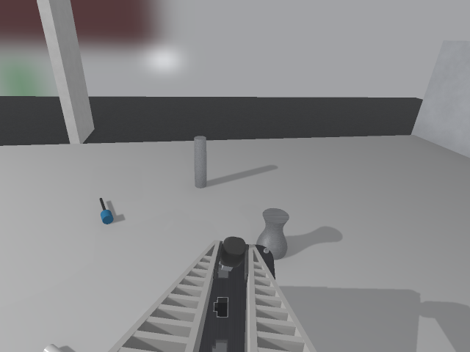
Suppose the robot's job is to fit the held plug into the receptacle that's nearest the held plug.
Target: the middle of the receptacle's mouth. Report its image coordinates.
(223, 269)
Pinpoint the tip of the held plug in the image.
(227, 262)
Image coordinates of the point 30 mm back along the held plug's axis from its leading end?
(234, 248)
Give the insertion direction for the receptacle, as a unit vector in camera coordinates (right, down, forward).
[-0.04, 0.60, 0.80]
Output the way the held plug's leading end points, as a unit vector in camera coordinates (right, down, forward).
[-0.17, 0.56, 0.81]
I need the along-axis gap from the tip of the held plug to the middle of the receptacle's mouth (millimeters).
10 mm
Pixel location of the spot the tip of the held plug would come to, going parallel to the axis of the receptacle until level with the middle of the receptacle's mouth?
(226, 267)
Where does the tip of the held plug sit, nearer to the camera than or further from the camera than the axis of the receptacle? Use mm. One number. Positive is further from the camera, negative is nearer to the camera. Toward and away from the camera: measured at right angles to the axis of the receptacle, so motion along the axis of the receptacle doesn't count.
2
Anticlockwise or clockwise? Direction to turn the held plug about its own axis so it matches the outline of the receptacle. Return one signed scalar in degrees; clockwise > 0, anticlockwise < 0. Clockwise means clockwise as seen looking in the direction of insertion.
-6
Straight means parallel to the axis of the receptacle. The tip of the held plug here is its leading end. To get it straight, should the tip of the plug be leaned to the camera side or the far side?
Lean it 2° to the camera side.
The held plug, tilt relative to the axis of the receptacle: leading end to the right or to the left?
Left
